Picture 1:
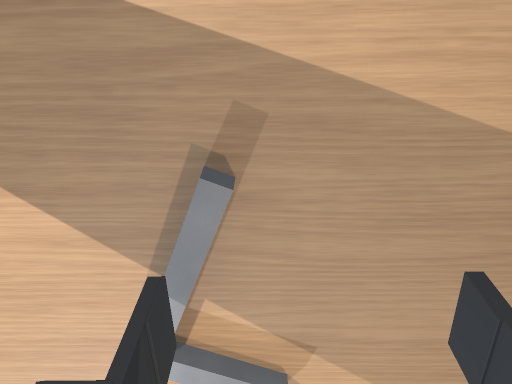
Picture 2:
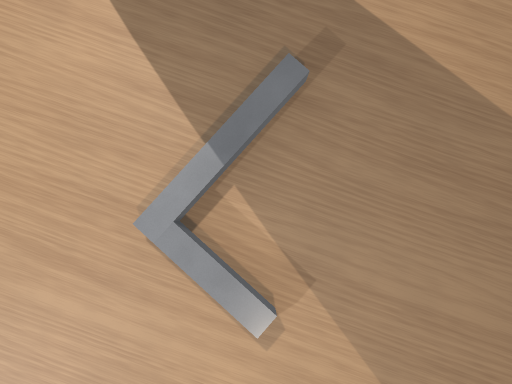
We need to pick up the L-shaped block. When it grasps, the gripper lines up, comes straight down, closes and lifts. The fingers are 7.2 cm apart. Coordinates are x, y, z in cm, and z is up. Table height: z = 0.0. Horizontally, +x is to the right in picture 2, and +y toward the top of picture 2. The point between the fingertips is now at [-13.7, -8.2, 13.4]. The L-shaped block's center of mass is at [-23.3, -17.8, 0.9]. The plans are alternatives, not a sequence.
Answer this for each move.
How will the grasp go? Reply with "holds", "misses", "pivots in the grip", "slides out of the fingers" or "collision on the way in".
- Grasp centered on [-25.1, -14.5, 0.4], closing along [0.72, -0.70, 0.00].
holds
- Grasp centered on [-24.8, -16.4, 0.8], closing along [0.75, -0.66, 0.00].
holds
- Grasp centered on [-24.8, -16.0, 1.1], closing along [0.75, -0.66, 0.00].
holds
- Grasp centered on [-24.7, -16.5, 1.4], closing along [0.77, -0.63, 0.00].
holds
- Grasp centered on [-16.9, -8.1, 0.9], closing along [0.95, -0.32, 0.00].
slides out of the fingers
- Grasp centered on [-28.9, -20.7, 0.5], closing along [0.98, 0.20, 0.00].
collision on the way in
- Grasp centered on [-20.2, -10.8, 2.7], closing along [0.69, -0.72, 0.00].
misses
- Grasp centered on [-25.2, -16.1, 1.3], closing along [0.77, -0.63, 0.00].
holds
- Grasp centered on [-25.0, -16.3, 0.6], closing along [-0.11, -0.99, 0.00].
collision on the way in
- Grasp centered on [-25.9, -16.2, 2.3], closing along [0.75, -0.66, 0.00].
misses
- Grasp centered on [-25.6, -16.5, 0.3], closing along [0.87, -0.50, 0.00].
holds
